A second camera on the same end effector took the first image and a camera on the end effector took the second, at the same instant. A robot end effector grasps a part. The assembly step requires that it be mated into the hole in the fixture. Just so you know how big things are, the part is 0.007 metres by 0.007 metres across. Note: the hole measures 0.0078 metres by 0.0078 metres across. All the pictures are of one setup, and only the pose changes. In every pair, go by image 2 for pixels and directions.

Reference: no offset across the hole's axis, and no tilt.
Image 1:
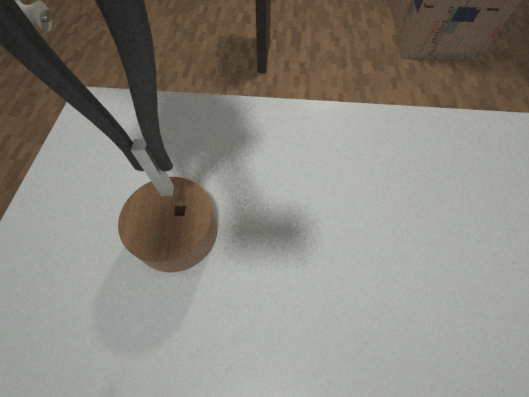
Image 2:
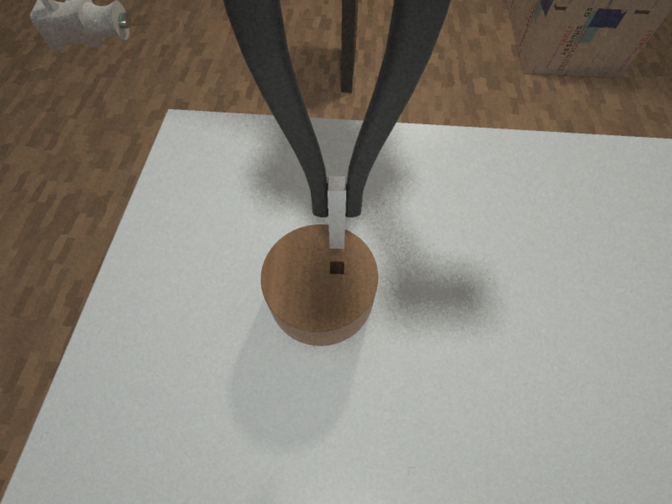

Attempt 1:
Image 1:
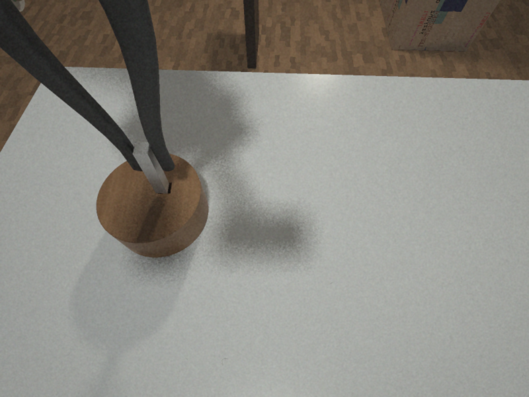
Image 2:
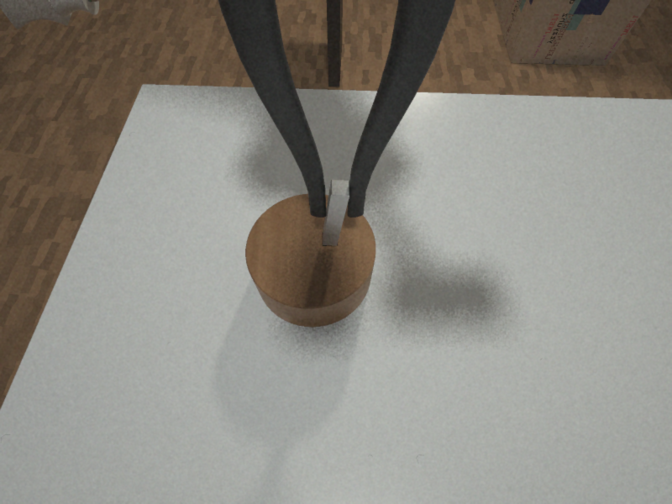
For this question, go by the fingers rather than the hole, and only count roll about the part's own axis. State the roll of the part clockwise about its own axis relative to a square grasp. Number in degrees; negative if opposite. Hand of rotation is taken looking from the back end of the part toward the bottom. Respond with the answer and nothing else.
0
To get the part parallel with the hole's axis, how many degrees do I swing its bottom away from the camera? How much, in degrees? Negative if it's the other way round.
-5
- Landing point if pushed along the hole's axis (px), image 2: [329, 242]
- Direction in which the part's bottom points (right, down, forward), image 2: [-0.10, 0.40, 0.91]

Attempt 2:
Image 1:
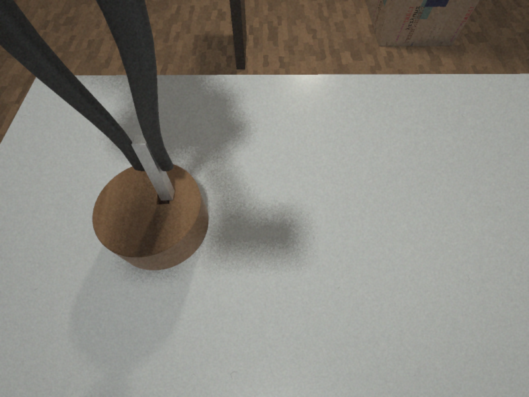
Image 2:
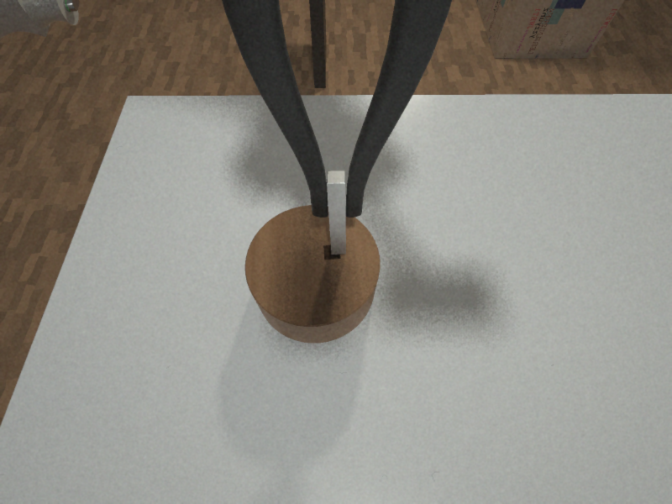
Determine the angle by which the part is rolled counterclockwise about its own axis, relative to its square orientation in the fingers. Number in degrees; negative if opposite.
0
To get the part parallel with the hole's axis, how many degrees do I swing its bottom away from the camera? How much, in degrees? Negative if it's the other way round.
8
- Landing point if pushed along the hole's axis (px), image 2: [338, 250]
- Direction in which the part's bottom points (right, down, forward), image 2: [0.03, 0.60, 0.80]
